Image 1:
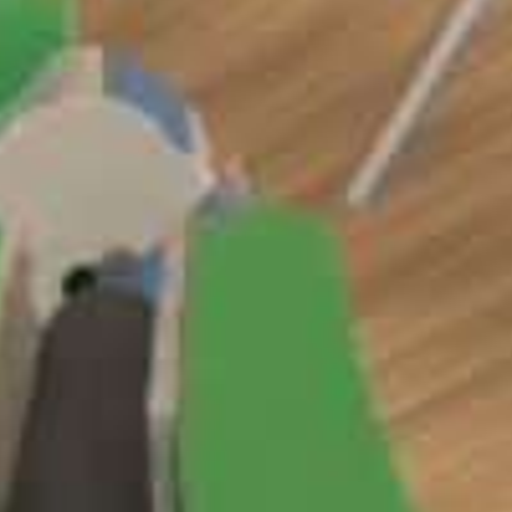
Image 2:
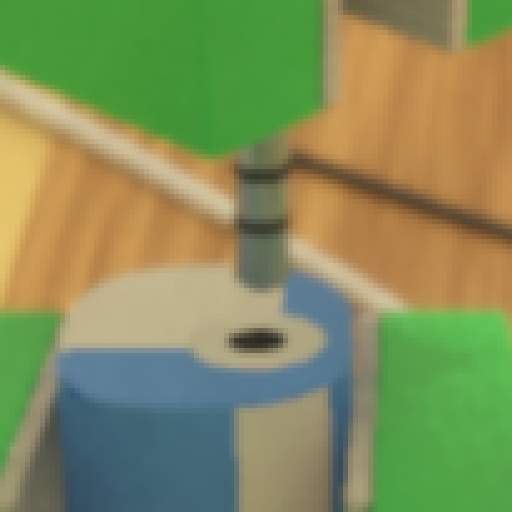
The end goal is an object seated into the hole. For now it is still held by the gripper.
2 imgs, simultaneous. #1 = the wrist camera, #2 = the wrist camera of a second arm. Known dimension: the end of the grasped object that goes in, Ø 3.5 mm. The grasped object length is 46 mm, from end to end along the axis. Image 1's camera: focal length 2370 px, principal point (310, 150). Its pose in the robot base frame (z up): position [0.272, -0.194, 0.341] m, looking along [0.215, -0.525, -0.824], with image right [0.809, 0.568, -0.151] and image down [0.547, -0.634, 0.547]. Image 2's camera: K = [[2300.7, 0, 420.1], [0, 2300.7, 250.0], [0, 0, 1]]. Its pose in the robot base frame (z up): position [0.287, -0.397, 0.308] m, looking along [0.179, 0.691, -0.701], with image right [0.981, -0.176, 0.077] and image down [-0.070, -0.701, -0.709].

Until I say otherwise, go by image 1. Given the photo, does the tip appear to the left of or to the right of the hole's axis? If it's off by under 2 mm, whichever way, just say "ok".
right
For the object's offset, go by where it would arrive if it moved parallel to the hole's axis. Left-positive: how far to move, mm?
2.6 mm
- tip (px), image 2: (262, 282)
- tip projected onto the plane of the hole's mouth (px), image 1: (121, 257)
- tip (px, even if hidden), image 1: (121, 266)
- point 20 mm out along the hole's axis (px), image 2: (248, 24)
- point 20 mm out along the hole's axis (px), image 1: (84, 380)
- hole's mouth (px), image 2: (256, 341)
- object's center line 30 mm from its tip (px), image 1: (93, 459)
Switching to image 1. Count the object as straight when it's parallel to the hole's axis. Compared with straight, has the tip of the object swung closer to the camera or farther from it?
closer
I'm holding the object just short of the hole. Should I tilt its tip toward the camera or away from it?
Away from the camera.
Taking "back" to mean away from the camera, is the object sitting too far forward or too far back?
too far forward
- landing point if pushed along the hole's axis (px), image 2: (263, 318)
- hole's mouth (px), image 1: (85, 287)
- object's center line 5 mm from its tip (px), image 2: (261, 211)
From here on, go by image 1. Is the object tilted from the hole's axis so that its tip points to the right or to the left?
right
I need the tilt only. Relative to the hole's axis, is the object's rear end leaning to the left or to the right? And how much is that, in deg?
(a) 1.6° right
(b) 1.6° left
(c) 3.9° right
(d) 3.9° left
d
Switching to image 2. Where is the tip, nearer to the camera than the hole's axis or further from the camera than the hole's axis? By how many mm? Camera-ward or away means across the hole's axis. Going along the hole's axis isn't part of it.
further, 3.5 mm
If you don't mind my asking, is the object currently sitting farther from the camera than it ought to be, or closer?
farther
